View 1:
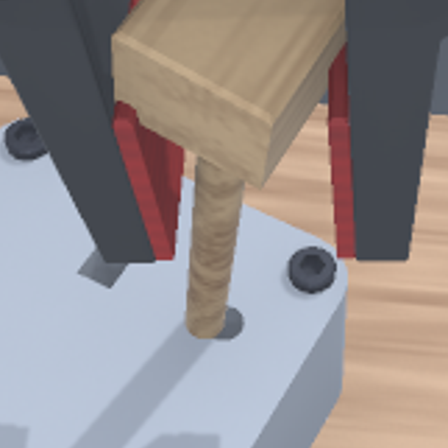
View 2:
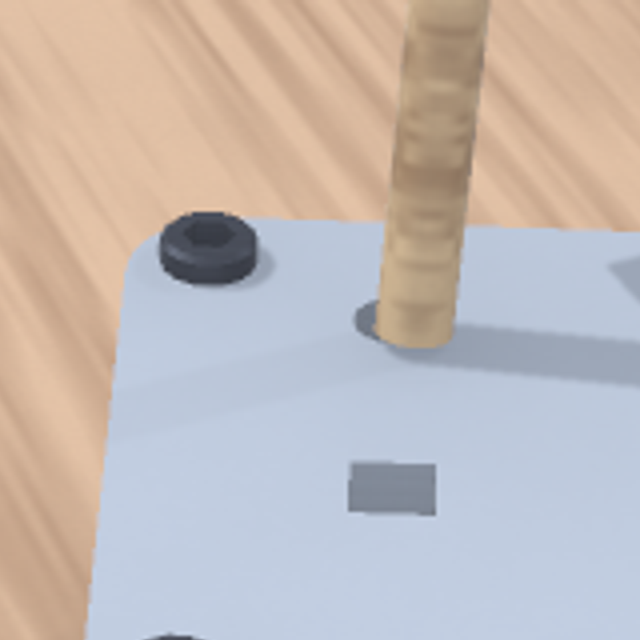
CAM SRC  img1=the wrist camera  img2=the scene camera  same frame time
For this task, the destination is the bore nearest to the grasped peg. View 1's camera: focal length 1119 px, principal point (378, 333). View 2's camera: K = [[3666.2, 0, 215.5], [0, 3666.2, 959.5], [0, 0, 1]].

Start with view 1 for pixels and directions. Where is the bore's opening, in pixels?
(224, 323)
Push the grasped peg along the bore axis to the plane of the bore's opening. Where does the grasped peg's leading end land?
(205, 323)
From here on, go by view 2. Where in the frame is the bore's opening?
(393, 321)
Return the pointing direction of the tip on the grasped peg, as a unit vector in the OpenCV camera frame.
[-0.07, 0.84, 0.54]
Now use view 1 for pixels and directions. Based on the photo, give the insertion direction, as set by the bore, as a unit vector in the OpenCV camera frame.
[-0.05, 0.49, 0.87]
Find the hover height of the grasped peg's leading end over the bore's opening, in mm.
0.6 mm
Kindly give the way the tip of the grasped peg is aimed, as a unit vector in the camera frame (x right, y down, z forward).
[-0.18, 0.37, 0.91]
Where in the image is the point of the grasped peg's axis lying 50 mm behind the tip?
(227, 112)
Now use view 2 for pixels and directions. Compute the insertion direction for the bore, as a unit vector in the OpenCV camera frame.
[-0.02, 0.73, 0.68]
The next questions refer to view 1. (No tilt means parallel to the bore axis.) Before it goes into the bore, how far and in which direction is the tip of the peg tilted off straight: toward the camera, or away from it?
8.3° away from the camera
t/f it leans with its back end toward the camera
true
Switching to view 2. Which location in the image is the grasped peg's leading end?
(413, 332)
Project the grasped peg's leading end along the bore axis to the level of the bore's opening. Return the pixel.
(413, 340)
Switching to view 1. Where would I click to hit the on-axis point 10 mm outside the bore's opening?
(218, 283)
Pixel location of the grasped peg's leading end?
(204, 321)
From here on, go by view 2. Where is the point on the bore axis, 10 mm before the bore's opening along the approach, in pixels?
(401, 187)
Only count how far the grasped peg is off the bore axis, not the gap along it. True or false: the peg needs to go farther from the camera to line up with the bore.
True
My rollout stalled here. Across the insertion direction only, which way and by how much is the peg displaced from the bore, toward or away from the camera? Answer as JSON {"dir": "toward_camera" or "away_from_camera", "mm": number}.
{"dir": "toward_camera", "mm": 2.1}
